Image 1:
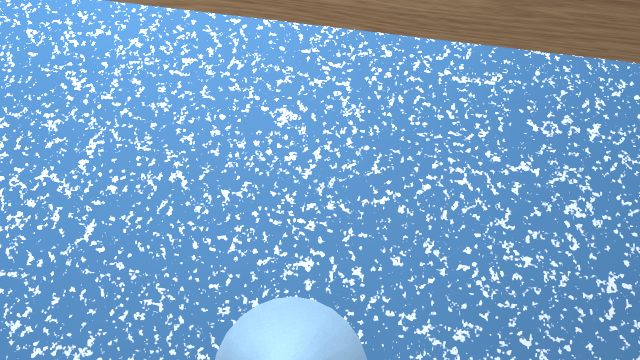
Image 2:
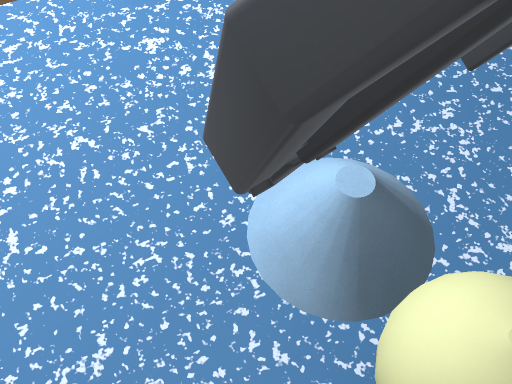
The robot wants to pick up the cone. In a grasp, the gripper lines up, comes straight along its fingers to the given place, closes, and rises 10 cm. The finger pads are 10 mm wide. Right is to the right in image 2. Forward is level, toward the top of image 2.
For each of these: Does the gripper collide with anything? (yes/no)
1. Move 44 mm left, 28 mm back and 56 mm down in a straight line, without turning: yes
